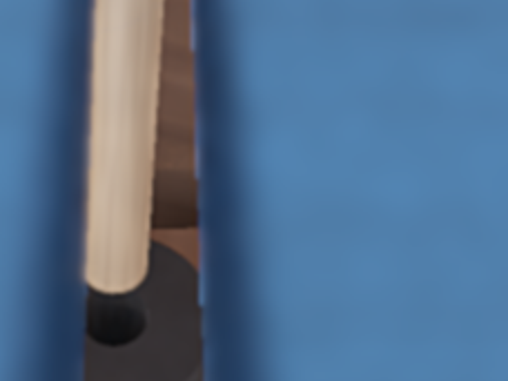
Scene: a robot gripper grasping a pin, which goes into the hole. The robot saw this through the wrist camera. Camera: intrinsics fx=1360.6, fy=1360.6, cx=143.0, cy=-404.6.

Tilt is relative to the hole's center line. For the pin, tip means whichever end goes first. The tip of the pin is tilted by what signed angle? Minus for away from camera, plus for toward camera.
+2°
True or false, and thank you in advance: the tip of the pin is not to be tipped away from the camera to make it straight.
False
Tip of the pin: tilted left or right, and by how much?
Left by 3°
